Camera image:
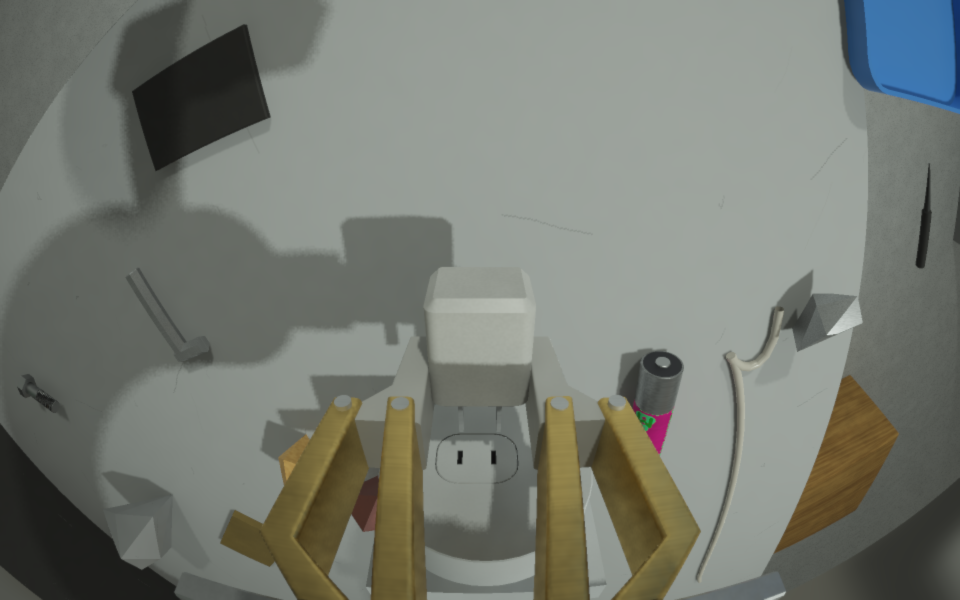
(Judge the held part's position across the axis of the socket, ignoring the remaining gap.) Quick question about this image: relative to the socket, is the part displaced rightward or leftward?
It's displaced rightward.
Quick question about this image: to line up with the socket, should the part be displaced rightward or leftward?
It should be displaced leftward.
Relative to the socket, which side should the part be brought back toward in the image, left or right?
Left
